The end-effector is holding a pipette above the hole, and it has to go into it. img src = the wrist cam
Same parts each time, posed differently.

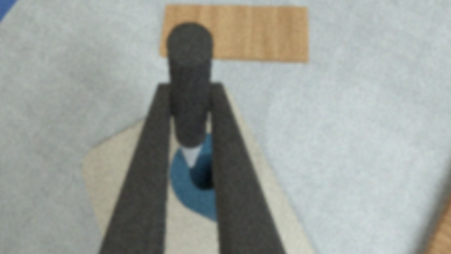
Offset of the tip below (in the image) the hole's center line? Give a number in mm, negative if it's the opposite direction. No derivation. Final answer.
-1.7

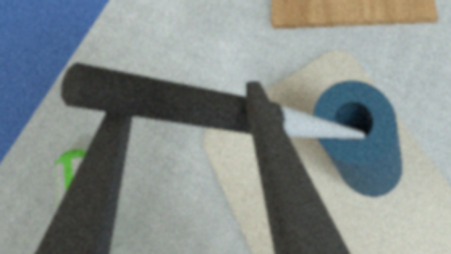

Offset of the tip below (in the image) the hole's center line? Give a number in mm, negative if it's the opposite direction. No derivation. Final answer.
4.4

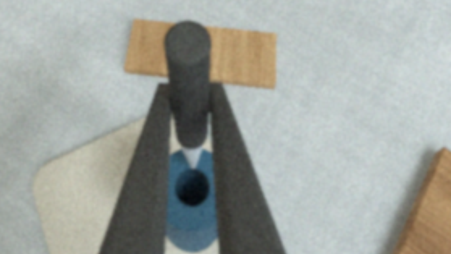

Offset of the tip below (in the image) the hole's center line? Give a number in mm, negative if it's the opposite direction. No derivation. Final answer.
-5.9
